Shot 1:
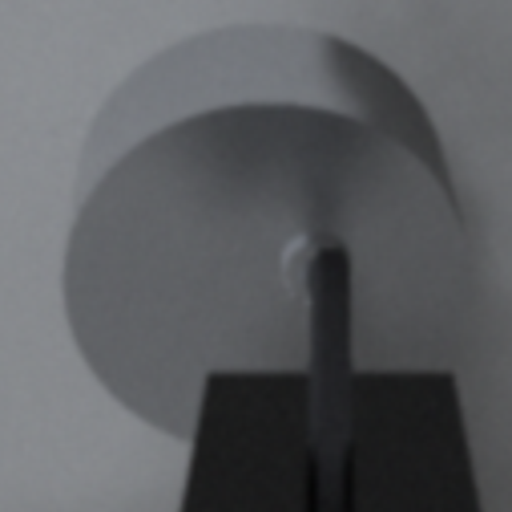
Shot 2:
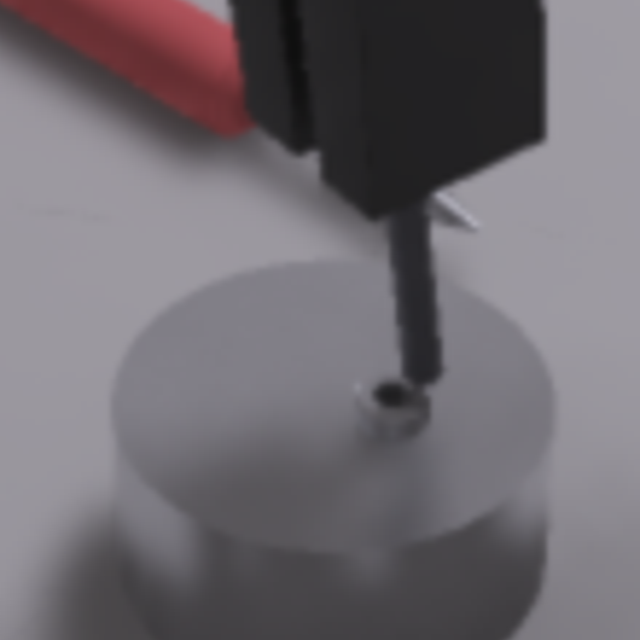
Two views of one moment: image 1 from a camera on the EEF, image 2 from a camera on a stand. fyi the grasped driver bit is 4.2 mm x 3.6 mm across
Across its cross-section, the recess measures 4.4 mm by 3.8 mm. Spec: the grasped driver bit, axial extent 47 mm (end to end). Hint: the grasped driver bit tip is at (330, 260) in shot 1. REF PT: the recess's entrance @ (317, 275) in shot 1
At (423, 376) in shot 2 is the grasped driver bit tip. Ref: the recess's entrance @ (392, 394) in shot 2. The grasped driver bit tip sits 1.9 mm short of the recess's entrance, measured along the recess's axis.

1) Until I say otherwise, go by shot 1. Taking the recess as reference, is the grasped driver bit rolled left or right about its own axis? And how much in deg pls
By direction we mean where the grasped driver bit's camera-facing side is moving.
Hard to tell from this view: somewhere between 4° left and 25° right. I'd look again from closer, or from another side.
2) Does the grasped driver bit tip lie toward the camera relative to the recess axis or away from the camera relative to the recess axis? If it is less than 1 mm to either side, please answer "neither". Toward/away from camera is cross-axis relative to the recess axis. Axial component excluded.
toward
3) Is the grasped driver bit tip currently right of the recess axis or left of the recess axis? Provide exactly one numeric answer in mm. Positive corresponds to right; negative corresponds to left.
+1.5
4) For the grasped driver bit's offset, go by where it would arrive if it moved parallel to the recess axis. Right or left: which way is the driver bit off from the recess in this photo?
It's off to the right.
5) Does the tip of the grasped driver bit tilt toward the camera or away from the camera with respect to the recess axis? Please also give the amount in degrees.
toward, 4°
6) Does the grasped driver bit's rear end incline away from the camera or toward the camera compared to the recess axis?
away
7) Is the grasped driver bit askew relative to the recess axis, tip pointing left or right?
right
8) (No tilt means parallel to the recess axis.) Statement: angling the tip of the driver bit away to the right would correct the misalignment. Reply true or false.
false
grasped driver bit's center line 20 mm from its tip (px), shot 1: (330, 380)
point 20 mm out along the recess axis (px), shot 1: (329, 380)
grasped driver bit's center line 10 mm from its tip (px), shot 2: (415, 298)
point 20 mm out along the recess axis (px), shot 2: (396, 237)
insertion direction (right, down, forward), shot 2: [-0.01, 0.78, 0.63]
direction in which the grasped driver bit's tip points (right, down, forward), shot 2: [0.09, 0.78, 0.62]
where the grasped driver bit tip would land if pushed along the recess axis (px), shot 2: (423, 391)
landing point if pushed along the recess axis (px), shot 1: (329, 251)
